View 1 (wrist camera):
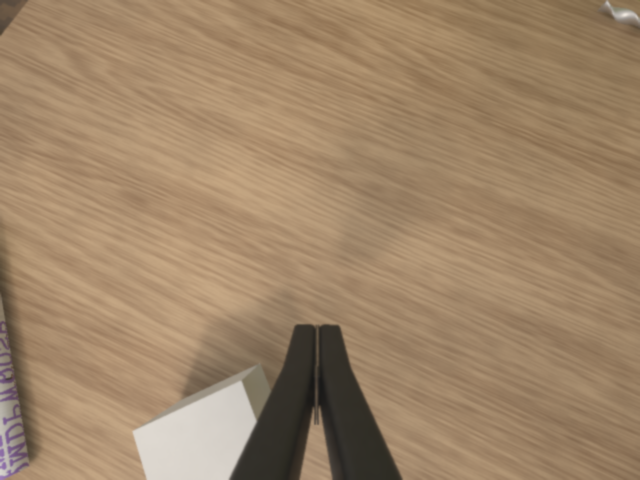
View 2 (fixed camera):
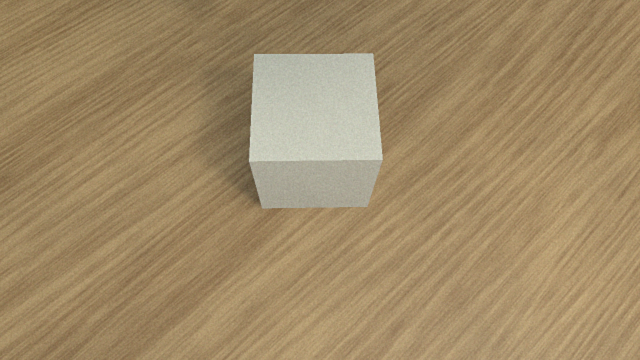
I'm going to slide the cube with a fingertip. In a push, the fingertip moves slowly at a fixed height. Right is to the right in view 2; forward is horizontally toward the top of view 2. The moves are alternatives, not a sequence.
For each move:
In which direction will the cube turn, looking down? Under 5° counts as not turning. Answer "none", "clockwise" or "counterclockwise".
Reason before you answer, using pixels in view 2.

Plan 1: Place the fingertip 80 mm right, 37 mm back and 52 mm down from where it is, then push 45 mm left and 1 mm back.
Center of mass: (314, 135)
Path: (428, 116) to (334, 117)
Looking along the push, its line passes 20 mm right of the center of mass.
Pushing on the right turns it counterclockwise.
Answer: counterclockwise

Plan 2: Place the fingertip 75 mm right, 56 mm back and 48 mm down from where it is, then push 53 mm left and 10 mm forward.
Center of mass: (314, 135)
Path: (422, 147) to (305, 127)
Looking along the push, its line passes 11 mm right of the center of mass.
Pushing on the right turns it counterclockwise.
Answer: counterclockwise

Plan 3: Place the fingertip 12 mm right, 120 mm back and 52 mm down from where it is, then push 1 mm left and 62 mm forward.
Center of mass: (314, 135)
Path: (277, 293) to (279, 154)
Looking along the push, its line passes 16 mm left of the center of mass.
Pushing on the left turns it clockwise.
Answer: clockwise

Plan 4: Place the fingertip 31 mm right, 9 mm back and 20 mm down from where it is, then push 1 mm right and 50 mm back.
Center of mass: (314, 135)
Path: (326, 19) to (329, 117)
Looking along the push, its line passes 6 mm left of the center of mass.
Pushing on the left turns it clockwise.
Answer: clockwise

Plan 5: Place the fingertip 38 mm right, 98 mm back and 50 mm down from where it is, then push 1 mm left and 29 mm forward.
Center of mass: (314, 135)
Path: (342, 239) to (339, 175)
Looking along the push, its line passes 11 mm right of the center of mass.
Pushing on the right turns it counterclockwise.
Answer: counterclockwise

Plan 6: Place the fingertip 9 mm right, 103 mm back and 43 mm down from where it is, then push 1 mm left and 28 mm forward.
Center of mass: (314, 135)
Path: (269, 245) to (271, 180)
Looking along the push, its line passes 18 mm left of the center of mass.
Pushing on the left turns it clockwise.
Answer: clockwise
